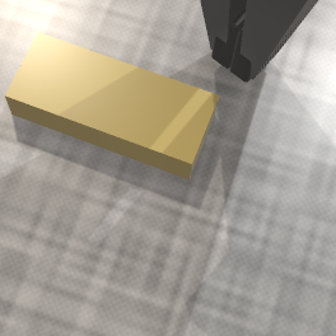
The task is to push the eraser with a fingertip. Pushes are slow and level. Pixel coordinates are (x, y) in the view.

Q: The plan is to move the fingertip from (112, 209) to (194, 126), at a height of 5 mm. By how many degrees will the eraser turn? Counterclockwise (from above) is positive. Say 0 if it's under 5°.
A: 37
